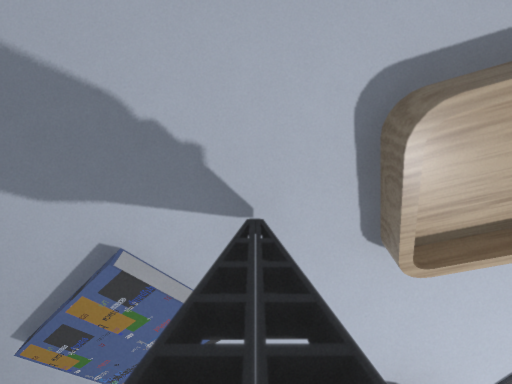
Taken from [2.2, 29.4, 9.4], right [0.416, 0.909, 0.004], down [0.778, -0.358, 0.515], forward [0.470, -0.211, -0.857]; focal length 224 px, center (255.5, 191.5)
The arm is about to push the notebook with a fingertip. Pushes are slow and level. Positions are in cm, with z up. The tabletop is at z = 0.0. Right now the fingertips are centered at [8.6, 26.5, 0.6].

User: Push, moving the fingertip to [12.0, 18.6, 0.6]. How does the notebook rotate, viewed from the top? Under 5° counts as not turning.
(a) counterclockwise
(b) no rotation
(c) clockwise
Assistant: b

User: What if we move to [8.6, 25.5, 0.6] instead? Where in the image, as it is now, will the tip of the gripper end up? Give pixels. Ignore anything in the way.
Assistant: [237, 229]
